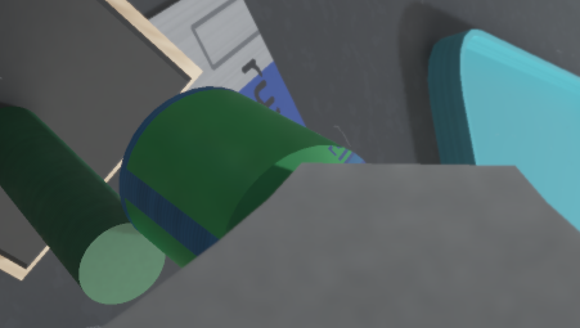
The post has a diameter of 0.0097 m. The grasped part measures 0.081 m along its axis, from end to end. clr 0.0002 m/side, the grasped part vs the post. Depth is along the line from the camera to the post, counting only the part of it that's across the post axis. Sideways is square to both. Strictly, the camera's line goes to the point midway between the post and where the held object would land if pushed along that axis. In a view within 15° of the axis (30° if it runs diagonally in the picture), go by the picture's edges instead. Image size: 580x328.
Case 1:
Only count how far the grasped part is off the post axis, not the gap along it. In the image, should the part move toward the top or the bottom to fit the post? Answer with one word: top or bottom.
bottom
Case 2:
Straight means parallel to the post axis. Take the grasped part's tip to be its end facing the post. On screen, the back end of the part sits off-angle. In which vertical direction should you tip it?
Down
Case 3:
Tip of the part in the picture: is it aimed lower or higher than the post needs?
lower
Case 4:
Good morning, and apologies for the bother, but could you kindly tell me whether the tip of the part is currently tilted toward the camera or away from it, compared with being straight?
Toward
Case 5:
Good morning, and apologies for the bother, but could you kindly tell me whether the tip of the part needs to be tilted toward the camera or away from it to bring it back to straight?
Away
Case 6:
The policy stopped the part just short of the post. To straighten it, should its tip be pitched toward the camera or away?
Its tip should be pitched away from the camera.
